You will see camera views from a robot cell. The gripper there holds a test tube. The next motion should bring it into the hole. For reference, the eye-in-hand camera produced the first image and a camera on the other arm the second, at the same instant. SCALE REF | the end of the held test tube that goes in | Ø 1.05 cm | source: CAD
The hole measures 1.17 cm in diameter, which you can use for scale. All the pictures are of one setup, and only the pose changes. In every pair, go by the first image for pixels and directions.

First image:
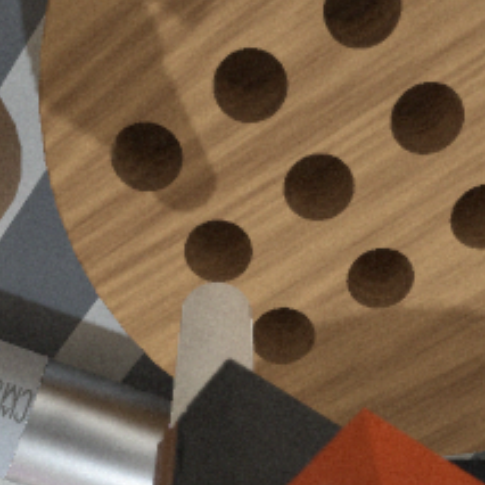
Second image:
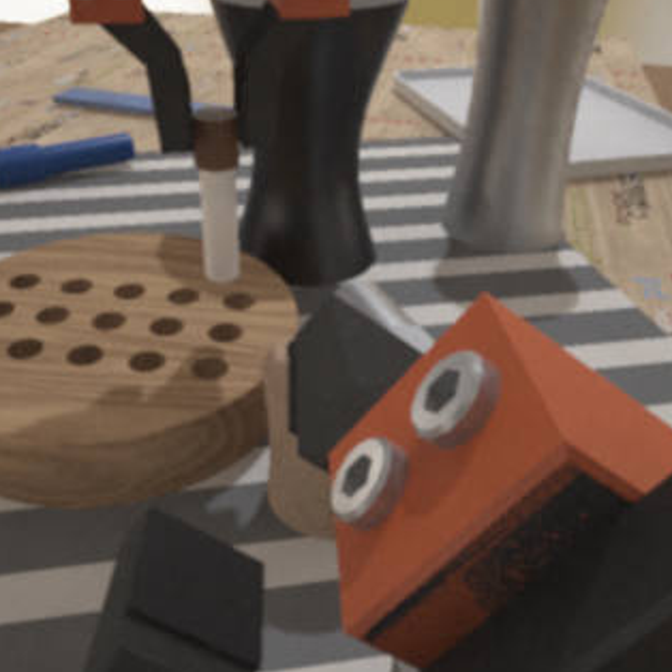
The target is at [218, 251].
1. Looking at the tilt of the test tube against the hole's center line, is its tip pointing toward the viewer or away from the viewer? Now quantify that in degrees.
0.0°

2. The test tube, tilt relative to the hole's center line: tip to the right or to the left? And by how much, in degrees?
0.0°

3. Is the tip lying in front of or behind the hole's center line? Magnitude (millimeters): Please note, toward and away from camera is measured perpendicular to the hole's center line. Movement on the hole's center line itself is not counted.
0.0 mm

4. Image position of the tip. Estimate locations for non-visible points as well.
[216, 311]

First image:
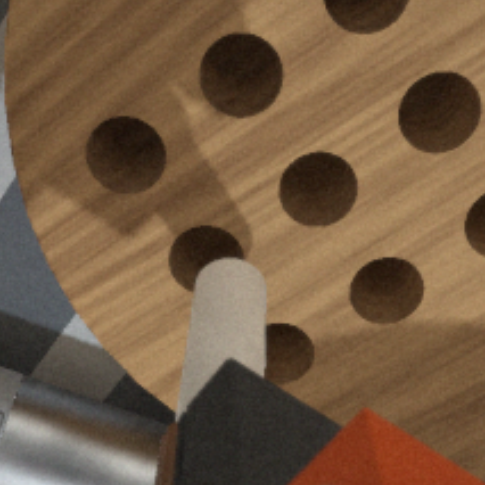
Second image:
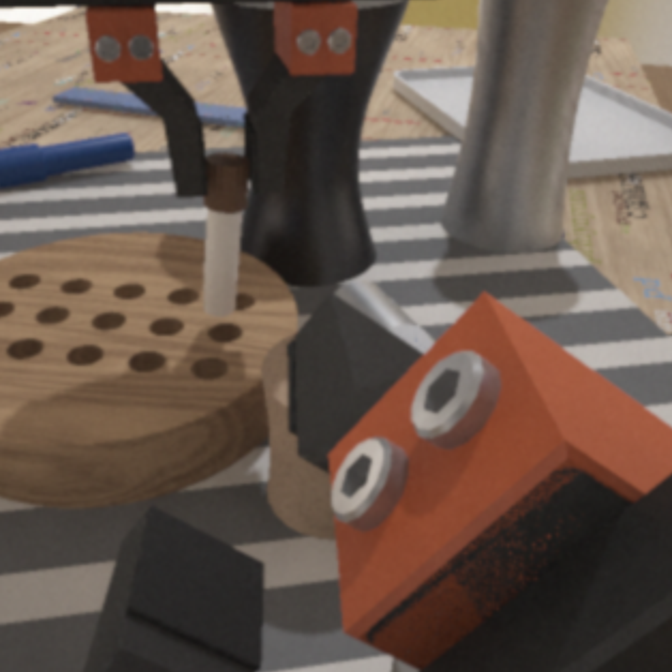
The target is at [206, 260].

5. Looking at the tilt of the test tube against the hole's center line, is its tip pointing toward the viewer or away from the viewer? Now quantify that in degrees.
toward, 5.6°

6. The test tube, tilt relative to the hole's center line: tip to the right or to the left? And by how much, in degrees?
right, 2.1°

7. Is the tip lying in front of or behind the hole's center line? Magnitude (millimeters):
behind, 0.7 mm

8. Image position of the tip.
[230, 286]

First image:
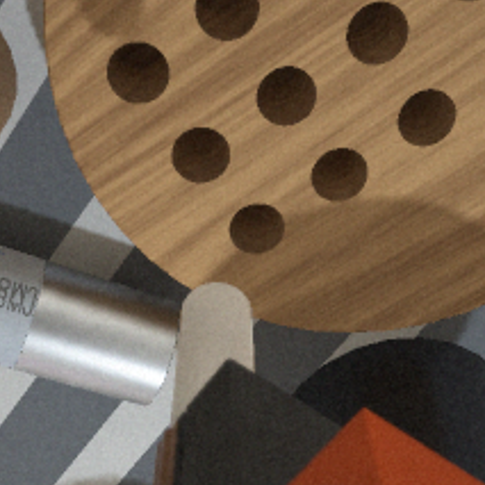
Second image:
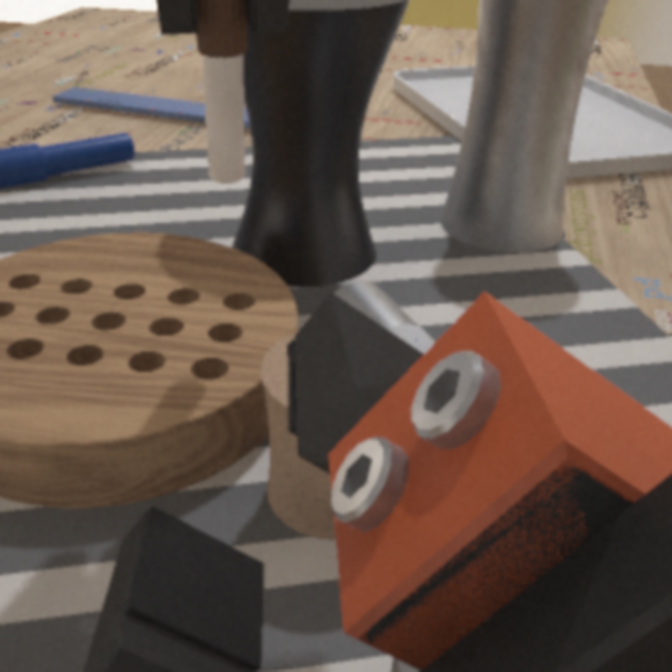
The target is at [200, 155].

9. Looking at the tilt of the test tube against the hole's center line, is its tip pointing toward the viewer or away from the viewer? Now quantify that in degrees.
away, 4.6°

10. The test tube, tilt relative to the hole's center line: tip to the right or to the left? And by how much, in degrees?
right, 4.5°

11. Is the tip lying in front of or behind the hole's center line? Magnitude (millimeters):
behind, 2.5 mm

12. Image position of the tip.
[216, 311]

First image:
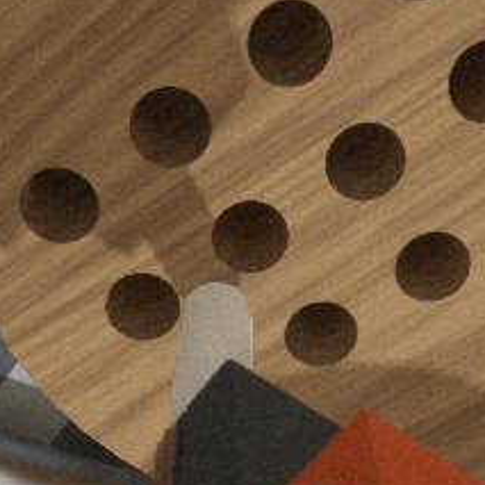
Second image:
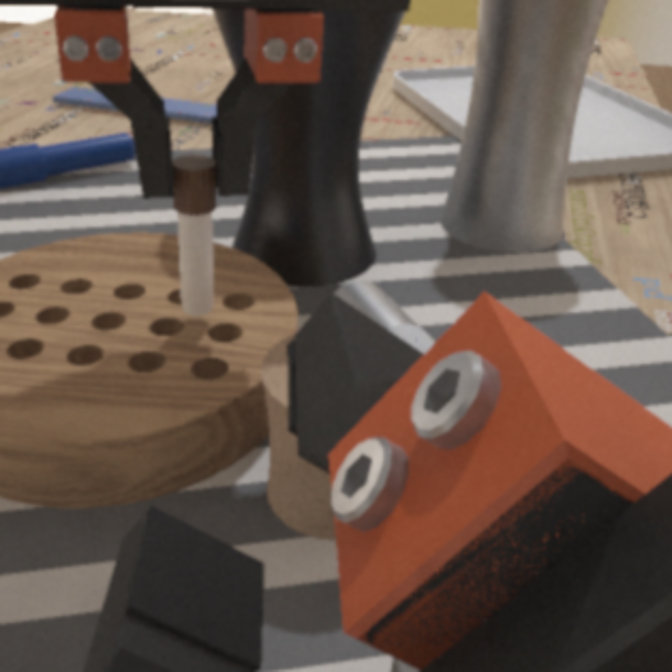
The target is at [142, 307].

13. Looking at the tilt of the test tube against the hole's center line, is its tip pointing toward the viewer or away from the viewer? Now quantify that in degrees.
toward, 1.9°

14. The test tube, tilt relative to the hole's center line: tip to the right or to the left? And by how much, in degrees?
right, 1.1°

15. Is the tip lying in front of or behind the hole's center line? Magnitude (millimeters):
in front, 2.7 mm

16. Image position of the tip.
[216, 311]
